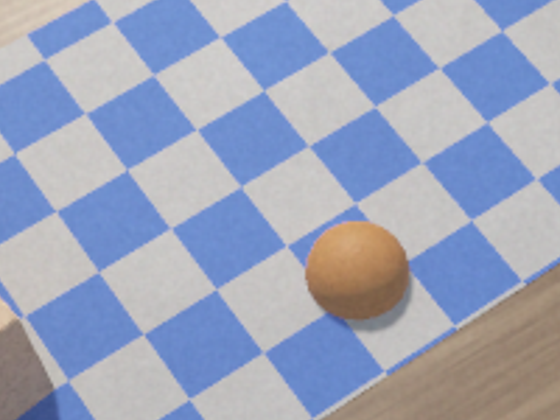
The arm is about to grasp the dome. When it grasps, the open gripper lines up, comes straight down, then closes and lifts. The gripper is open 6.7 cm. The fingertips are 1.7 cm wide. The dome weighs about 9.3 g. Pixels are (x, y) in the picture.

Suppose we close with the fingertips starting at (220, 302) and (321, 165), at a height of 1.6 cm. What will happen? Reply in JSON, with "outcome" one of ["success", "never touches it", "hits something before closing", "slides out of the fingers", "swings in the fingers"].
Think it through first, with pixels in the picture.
Way in: clear.
Between the pads: nothing. They close 1.1 cm to the side of it.
Answer: {"outcome": "never touches it"}
